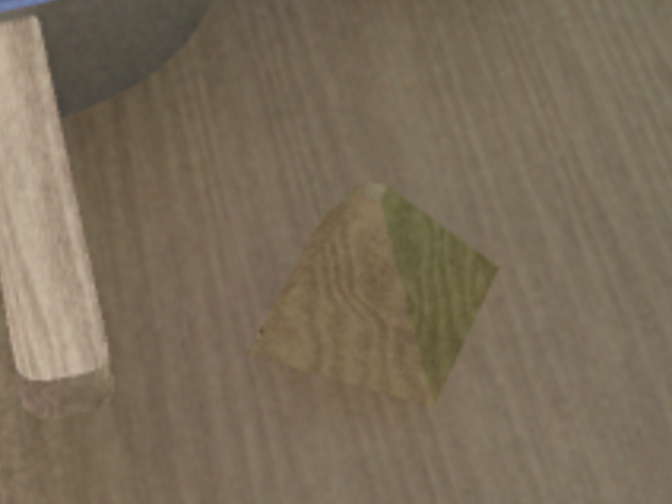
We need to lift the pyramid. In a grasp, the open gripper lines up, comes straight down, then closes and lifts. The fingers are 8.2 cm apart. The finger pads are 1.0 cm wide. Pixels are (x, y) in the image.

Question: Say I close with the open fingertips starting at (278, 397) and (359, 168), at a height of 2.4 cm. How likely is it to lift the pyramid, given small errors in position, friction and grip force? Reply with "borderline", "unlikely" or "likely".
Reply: borderline
